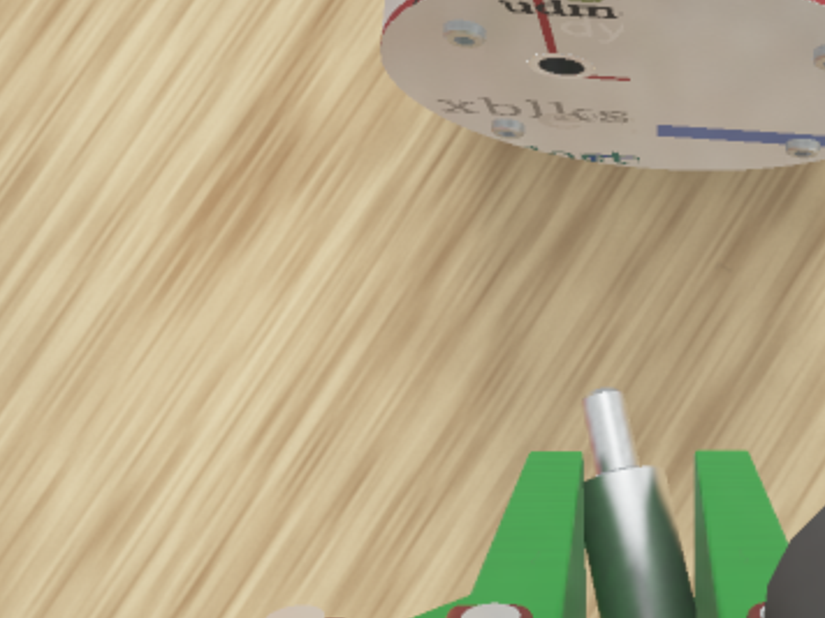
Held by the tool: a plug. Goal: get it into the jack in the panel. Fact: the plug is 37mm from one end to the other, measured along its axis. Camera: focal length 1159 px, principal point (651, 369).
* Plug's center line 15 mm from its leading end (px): (626, 511)
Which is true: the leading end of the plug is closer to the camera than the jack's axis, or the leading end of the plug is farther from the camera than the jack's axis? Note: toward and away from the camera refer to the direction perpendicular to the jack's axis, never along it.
Closer
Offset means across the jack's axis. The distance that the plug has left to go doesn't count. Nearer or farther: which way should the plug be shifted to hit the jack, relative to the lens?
Farther
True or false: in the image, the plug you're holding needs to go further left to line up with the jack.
True
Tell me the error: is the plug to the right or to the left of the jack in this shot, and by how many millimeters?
To the right, 8 millimeters
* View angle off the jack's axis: 69°
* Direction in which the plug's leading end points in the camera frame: [-0.21, -0.94, 0.26]
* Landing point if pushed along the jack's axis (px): (628, 54)
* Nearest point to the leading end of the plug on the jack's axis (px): (532, 391)
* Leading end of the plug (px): (600, 392)
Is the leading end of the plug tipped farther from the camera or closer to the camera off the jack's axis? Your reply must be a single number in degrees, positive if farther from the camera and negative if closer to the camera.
10
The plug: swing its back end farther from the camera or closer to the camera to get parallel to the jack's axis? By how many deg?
10° farther
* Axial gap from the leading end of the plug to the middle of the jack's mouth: 0.043 m
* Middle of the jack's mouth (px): (561, 66)
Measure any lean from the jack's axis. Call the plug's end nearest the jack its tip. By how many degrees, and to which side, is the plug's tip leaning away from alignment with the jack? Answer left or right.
16 degrees, left
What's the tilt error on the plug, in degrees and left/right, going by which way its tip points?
16° left
